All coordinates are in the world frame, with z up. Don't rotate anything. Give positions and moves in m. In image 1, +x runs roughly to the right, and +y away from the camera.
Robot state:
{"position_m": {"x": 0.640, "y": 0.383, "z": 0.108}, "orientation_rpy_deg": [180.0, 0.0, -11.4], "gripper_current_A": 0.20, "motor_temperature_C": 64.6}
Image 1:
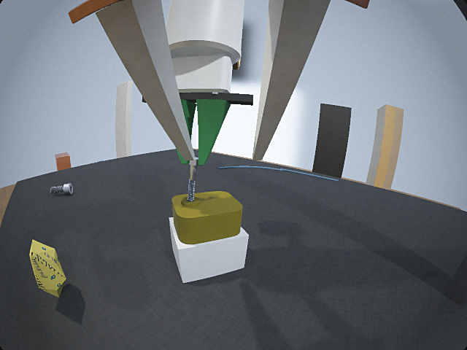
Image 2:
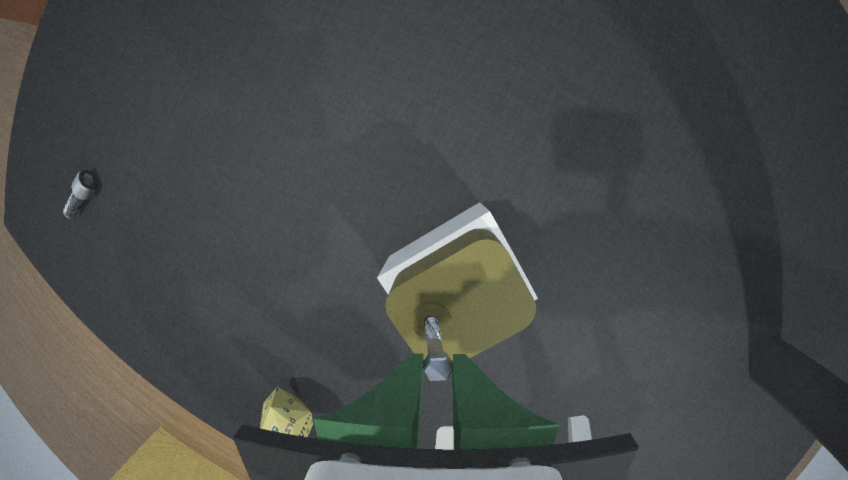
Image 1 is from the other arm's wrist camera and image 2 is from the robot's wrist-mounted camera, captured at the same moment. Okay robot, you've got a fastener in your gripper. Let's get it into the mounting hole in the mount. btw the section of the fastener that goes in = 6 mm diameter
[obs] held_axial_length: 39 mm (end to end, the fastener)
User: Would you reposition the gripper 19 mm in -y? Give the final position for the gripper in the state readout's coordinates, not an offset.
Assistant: {"x": 0.640, "y": 0.364, "z": 0.108}
